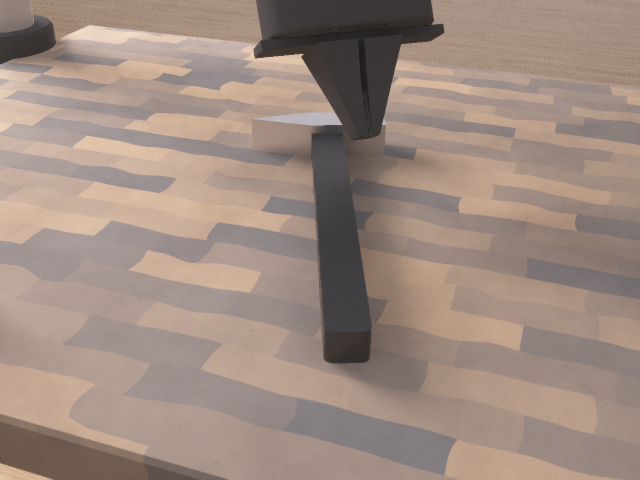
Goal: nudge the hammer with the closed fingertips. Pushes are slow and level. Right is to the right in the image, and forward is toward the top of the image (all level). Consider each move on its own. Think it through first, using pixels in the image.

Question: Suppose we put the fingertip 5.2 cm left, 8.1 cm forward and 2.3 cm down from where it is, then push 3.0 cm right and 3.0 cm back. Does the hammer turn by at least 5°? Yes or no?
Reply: Center of mass: (331, 144)
Path: (284, 121) to (327, 138)
Looking along the push, its line passes 0.4 cm left of the center of mass.
That leaves almost no lever to turn it.
Answer: No

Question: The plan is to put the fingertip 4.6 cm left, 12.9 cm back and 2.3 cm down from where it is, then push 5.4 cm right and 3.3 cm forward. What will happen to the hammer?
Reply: Center of mass: (331, 144)
Path: (279, 293) to (388, 256)
Looking along the push, its line passes 13.2 cm right of the center of mass.
Pushing on the right turns it counterclockwise.
Answer: It slides, and turns counterclockwise by about 15° (seen from above).

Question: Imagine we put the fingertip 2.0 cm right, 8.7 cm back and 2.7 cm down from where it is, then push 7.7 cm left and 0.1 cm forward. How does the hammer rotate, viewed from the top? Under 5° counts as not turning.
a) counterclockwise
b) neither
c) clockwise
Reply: Center of mass: (331, 144)
Path: (410, 253) to (262, 251)
Looking along the push, its line passes 12.9 cm left of the center of mass.
Pushing on the left turns it clockwise.
Answer: c

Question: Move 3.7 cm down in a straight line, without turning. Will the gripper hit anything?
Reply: Path of the gripper's tip: (365, 138) to (363, 192)
Height above the table: 3.4 cm to -0.3 cm
After 1.8 cm, a finger hits the hammer at (346, 159).
Answer: Yes

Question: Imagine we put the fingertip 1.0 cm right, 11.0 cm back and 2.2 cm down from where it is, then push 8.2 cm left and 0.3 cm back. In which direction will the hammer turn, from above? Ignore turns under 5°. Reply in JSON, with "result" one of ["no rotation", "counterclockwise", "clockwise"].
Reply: Center of mass: (331, 144)
Path: (397, 269) to (228, 271)
Looking along the push, its line passes 15.3 cm left of the center of mass.
Pushing on the left turns it clockwise.
Answer: {"result": "clockwise"}

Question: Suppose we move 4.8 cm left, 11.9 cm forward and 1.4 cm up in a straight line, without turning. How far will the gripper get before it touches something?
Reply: Path of the gripper's tip: (365, 138) to (291, 54)
Height above the table: 3.4 cm to 4.8 cm
Nothing is in the way.
Answer: All the way

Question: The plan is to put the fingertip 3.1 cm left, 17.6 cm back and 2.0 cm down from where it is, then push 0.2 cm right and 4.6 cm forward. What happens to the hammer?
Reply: Center of mass: (331, 144)
Path: (310, 354) to (316, 290)
Looking along the push, its line passes 0.1 cm left of the center of mass.
That leaves almost no lever to turn it.
Answer: It slides along with almost no turn.
